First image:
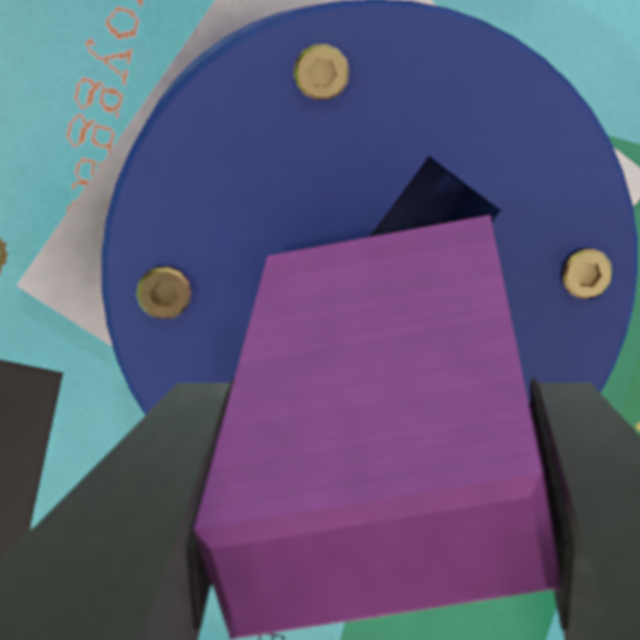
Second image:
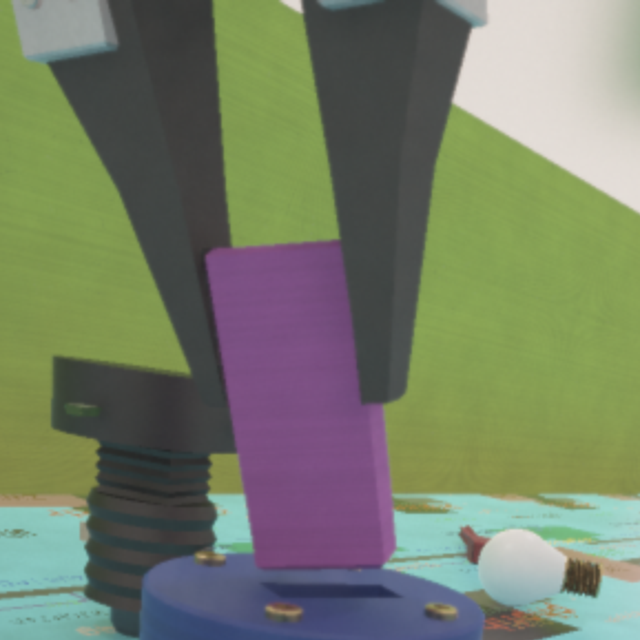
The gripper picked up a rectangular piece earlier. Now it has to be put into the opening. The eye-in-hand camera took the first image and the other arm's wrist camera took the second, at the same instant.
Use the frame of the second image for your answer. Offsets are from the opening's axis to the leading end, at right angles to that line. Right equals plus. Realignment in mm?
1.7 mm
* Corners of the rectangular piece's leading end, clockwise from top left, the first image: (280, 259), (481, 223), (492, 287), (296, 322)
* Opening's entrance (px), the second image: (333, 590)
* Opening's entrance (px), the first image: (399, 272)
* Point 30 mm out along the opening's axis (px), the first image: (445, 329)
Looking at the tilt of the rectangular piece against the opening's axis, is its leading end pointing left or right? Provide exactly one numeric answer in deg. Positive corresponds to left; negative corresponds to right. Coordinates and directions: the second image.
-13
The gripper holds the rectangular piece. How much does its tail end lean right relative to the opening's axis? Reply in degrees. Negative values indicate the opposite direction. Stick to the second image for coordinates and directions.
-13
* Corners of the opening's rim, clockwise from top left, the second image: (258, 582), (380, 584), (406, 598), (280, 597)
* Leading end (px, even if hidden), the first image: (387, 273)
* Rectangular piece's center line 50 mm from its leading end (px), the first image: (381, 494)
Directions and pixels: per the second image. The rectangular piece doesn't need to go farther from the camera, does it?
No, it doesn't.
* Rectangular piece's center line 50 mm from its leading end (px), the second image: (295, 306)
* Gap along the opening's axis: 5.2 mm
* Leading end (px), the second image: (328, 563)
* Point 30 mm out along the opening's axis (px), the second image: (349, 444)
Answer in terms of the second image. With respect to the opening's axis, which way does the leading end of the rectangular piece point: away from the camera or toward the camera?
Away
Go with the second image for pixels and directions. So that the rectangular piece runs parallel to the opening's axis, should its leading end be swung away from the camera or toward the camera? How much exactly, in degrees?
Toward, 5°
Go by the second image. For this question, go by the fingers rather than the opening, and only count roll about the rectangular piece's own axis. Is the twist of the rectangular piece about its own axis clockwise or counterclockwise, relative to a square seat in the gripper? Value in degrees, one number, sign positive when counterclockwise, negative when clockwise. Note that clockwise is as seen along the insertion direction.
+11
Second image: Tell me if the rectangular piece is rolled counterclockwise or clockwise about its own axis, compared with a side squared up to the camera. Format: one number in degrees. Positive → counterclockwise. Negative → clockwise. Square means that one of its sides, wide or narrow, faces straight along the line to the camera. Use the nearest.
-19
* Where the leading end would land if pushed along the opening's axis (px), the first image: (381, 265)
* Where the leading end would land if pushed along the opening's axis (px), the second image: (325, 587)
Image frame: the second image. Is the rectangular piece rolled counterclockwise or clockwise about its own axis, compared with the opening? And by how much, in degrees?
Clockwise, 41°
